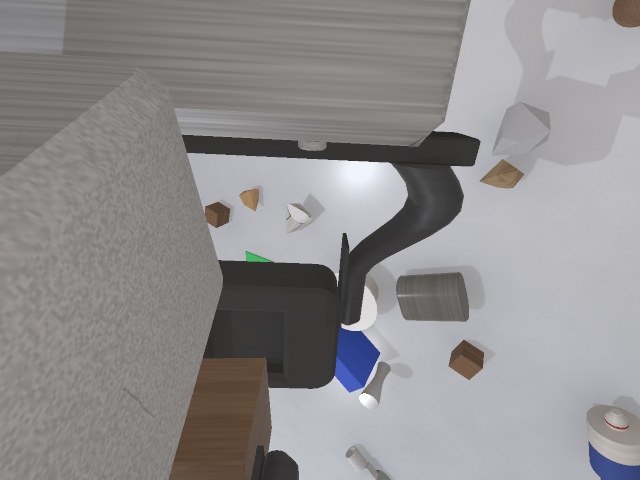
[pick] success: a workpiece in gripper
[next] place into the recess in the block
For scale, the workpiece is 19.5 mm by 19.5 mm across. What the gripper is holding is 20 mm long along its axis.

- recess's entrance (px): (244, 346)
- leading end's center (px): (222, 394)
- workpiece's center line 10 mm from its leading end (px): (206, 440)
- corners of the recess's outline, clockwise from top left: (202, 312), (283, 315), (282, 377), (208, 375)
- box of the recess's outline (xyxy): [202, 312, 283, 377]
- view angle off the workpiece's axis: 50°
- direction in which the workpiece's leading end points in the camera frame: [-0.01, -0.36, 0.93]
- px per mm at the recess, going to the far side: 2.9

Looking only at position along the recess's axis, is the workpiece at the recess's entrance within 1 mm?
no
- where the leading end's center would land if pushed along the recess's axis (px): (244, 329)

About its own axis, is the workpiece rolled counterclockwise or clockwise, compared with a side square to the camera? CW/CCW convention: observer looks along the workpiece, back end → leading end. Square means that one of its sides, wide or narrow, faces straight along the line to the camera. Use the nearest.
counterclockwise

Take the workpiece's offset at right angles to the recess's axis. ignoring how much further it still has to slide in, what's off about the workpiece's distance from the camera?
it's too close

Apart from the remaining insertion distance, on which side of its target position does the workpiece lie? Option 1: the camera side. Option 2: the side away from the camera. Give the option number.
1

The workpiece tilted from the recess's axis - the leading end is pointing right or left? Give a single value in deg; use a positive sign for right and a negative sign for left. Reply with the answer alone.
0
